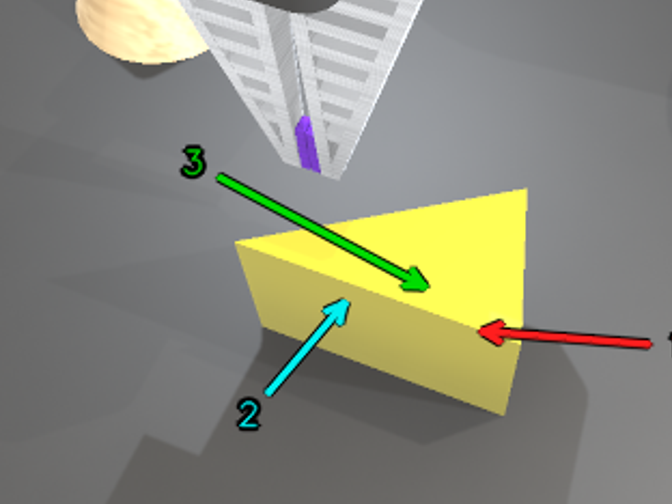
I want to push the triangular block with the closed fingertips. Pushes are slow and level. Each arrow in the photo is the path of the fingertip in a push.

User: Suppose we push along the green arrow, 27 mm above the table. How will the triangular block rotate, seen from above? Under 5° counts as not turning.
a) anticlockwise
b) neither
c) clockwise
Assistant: a
